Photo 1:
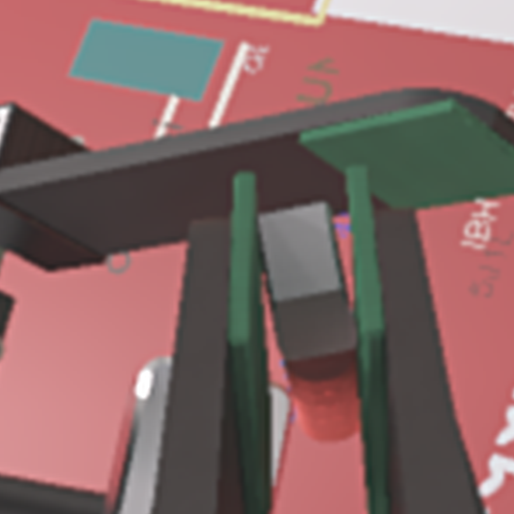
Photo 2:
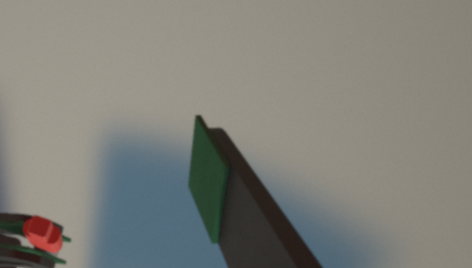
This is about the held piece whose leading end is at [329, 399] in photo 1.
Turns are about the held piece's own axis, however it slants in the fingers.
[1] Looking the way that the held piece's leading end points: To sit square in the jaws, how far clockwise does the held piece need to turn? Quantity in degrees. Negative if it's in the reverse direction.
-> +7.6

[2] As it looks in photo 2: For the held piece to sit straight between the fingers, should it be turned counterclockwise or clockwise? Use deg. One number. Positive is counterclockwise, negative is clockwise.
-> +7.6

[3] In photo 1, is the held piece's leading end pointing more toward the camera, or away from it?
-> away
